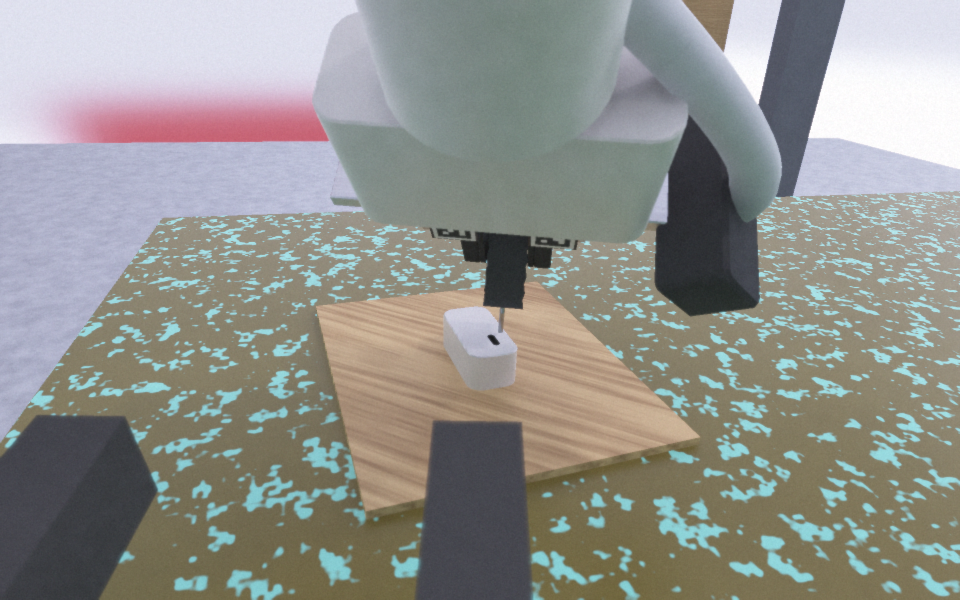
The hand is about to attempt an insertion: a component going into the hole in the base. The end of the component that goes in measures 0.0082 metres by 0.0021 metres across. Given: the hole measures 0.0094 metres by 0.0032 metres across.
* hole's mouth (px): [493, 339]
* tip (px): [500, 330]
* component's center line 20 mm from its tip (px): [504, 284]
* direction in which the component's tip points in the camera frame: [-0.07, 0.95, 0.30]
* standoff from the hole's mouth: 0.0033 m
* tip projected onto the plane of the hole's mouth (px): [500, 336]
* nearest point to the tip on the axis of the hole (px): [493, 332]

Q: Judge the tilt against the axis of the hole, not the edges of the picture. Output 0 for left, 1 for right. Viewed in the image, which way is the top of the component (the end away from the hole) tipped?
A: 1

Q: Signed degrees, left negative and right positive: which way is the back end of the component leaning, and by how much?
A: +2°

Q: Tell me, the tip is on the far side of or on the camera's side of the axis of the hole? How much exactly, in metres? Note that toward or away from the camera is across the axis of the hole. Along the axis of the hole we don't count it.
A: 0.0029 m to the far side

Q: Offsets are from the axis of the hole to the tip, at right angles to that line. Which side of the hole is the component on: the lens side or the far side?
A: the far side

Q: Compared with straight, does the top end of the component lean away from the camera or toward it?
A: away

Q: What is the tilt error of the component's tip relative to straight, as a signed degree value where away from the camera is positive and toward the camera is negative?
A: -8°

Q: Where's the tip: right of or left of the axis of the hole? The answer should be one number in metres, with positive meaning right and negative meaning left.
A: 0.0027

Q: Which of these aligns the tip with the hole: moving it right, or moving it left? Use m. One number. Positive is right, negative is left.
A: -0.0027

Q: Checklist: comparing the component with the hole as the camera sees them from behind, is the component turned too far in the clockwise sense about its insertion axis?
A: Yes
